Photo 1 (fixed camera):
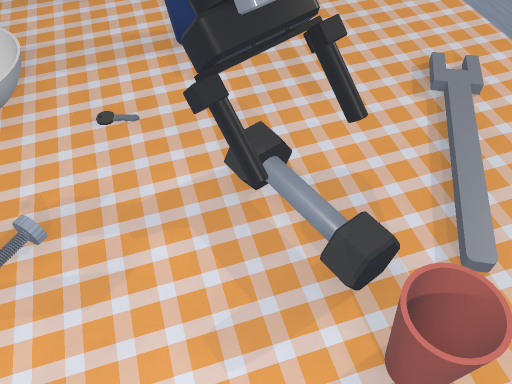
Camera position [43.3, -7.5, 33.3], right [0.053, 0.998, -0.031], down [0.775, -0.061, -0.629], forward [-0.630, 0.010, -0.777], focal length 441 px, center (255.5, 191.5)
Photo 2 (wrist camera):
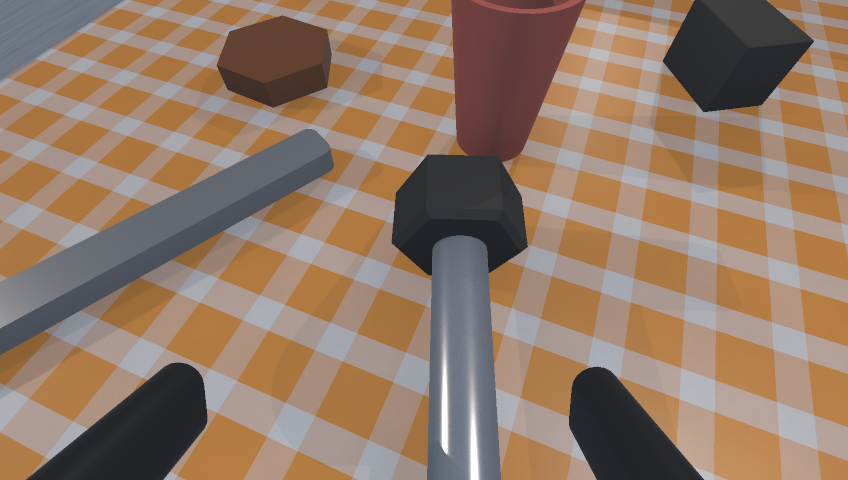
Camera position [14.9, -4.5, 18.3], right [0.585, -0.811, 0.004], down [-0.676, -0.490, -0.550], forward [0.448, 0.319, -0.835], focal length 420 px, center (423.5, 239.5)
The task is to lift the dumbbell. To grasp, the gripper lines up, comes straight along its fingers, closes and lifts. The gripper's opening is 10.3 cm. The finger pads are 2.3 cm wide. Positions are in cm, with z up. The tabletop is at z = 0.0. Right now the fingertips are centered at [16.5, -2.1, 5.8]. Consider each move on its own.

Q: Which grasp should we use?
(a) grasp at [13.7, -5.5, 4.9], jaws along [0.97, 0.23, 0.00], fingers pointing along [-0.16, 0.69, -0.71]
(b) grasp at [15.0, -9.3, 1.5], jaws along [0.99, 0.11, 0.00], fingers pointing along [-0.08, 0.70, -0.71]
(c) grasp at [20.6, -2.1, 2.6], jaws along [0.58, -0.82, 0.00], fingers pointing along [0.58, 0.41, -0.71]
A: (c)
